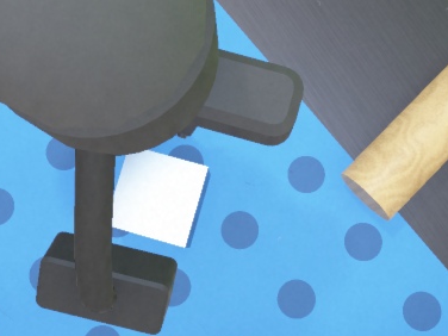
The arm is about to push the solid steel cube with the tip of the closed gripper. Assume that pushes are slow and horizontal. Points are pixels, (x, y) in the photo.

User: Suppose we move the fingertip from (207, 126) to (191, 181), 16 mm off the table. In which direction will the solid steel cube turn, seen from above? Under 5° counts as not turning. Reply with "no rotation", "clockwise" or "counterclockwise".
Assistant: clockwise
